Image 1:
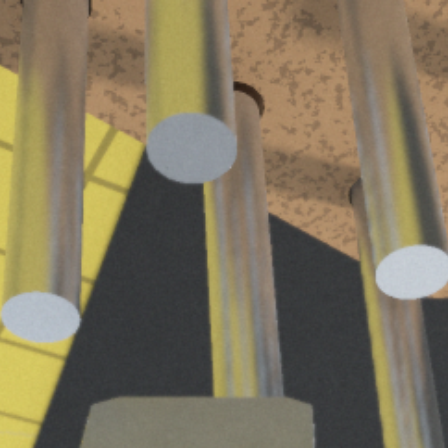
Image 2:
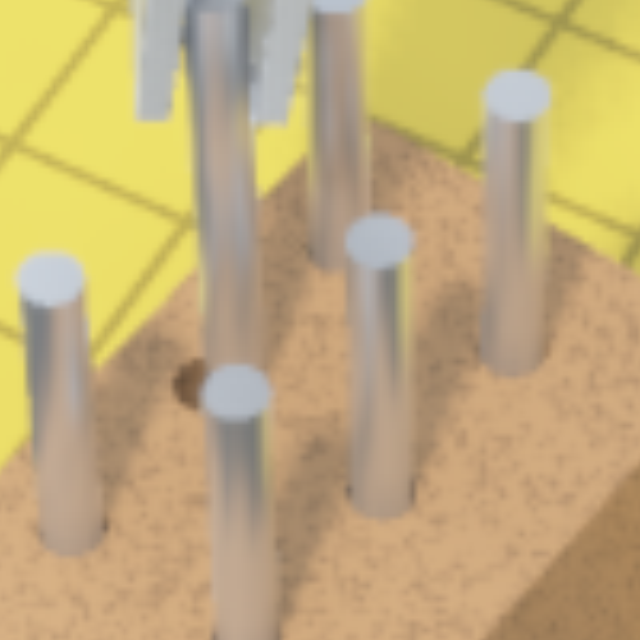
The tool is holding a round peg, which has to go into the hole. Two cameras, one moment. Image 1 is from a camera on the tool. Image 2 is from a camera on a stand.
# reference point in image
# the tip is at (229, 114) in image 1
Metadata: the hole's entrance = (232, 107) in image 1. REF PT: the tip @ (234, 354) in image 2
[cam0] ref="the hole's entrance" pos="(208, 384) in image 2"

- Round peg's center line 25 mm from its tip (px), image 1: (245, 348)
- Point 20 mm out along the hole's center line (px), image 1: (244, 280)
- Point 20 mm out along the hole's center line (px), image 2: (200, 230)
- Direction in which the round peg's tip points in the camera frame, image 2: [-0.01, 0.57, 0.82]
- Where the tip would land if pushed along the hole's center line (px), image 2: (235, 380)
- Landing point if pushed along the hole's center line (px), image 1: (228, 86)
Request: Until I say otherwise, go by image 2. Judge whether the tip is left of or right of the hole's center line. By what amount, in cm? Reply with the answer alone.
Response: Right, 0.22 cm
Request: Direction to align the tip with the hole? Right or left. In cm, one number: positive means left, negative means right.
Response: 0.22
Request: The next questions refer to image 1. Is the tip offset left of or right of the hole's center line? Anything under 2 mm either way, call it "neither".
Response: neither
